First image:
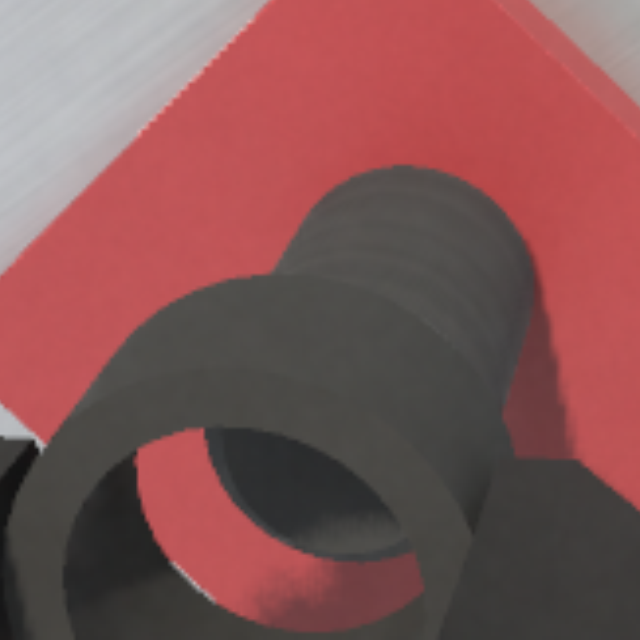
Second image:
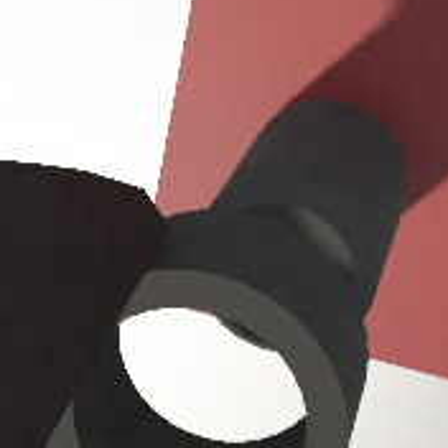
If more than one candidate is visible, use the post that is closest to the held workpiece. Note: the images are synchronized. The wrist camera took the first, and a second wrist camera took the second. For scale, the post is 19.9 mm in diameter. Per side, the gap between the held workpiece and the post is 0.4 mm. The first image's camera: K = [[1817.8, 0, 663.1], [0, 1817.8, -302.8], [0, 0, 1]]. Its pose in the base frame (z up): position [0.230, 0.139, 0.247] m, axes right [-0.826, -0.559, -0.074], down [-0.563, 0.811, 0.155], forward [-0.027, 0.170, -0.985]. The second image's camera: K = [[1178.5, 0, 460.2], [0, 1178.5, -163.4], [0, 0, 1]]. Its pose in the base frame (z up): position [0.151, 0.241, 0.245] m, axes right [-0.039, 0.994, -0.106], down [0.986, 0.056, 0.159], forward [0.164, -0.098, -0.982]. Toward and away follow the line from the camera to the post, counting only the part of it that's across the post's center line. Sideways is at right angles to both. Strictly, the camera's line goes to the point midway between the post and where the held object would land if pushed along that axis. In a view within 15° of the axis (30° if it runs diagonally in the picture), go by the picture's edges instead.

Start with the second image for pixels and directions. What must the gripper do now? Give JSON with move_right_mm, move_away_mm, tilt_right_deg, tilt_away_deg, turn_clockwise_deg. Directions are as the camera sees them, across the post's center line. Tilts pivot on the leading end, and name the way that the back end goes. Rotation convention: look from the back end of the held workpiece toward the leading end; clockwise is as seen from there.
{"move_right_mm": 1.8, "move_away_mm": -2.8, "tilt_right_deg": -1, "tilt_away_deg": 0, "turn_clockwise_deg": 0}
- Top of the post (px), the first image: (338,445)
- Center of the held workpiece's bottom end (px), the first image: (299,480)
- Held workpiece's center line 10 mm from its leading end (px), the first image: (248,585)
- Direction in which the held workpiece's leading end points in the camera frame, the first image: [0.09, -0.17, 0.98]
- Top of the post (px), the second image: (279,276)
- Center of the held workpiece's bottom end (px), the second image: (225,343)
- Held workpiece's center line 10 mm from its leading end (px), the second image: (192,411)
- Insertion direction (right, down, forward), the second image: [0.11, -0.16, 0.98]
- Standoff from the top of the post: 9 mm
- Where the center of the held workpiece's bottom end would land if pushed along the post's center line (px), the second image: (252,290)
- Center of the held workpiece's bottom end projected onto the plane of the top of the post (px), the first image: (337,399)
